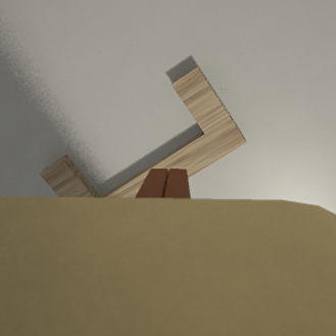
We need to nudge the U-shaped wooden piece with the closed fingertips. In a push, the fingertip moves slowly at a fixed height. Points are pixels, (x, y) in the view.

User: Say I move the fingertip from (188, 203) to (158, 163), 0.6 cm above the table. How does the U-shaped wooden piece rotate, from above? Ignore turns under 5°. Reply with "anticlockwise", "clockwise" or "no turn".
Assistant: anticlockwise
